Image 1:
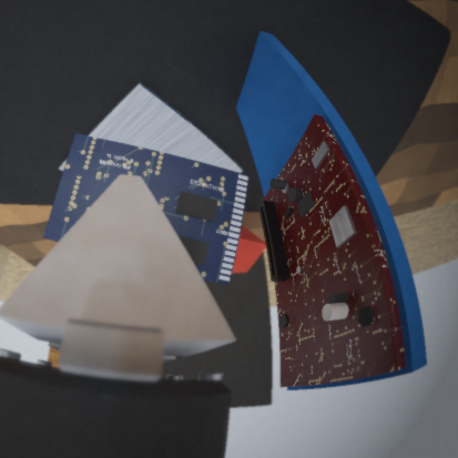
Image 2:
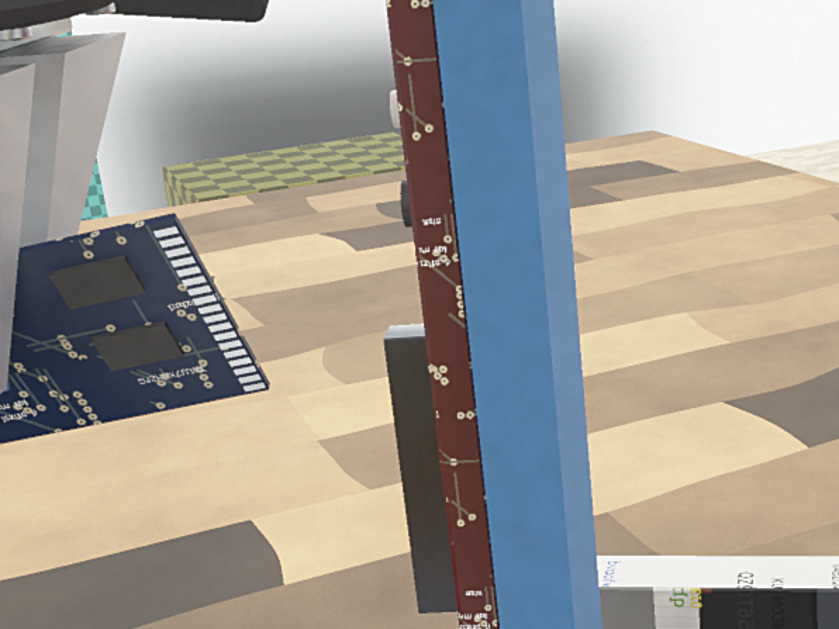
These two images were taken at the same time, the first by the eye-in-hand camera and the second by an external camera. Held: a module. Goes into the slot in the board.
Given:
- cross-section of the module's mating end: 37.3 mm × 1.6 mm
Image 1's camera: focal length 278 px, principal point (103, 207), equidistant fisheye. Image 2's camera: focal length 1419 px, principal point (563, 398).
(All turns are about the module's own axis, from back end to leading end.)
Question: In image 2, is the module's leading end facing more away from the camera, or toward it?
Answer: toward
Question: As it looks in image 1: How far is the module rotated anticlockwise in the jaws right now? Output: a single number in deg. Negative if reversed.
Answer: -24
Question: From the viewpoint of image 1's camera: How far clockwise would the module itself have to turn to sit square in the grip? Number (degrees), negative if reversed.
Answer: -24
